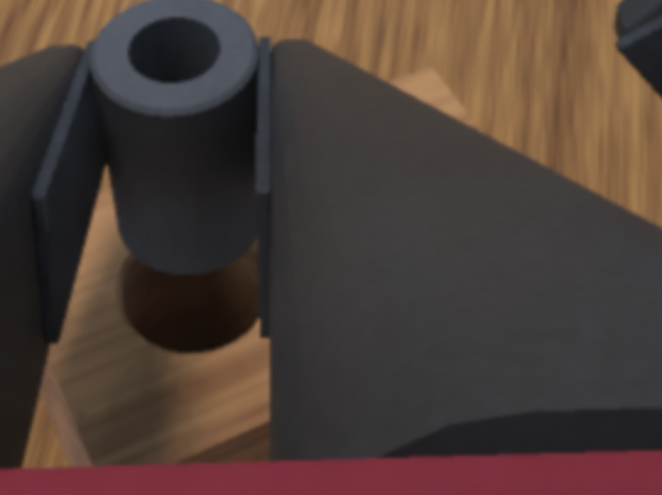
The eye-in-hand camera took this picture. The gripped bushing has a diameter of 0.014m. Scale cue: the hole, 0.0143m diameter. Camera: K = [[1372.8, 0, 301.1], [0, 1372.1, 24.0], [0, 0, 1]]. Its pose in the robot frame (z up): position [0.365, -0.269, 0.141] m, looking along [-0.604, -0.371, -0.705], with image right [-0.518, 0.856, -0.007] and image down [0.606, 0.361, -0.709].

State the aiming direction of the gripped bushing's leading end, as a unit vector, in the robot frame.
[0.00, 0.00, -1.00]
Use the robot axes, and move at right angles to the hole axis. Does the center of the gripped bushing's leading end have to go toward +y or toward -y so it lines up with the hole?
+y
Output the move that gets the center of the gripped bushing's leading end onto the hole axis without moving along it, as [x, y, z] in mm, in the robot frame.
[2.7, 1.8, 0.0]
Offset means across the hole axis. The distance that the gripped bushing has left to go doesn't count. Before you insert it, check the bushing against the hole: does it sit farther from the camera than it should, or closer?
Farther
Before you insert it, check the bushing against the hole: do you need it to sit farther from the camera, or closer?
Closer
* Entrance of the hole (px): [194, 285]
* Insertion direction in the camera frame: [0.01, 0.71, 0.71]
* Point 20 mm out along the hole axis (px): [180, 152]
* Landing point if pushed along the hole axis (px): [195, 258]
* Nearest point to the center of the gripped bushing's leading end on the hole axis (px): [190, 241]
